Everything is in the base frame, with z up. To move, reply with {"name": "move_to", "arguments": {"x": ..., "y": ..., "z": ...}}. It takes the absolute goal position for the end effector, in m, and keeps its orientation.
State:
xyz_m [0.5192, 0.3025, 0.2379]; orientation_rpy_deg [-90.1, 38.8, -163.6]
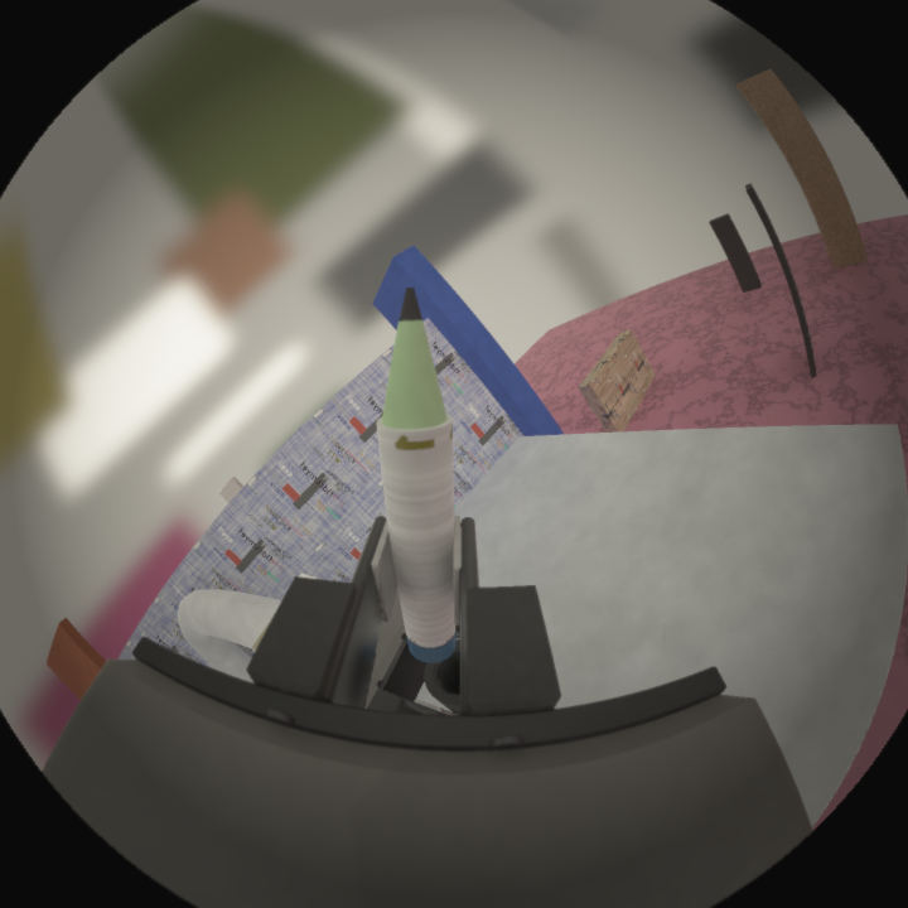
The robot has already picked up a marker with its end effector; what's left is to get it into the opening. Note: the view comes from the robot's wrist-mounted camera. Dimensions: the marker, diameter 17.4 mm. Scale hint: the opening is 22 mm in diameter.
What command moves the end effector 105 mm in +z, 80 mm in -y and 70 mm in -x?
{"name": "move_to", "arguments": {"x": 0.4492, "y": 0.2225, "z": 0.3429}}
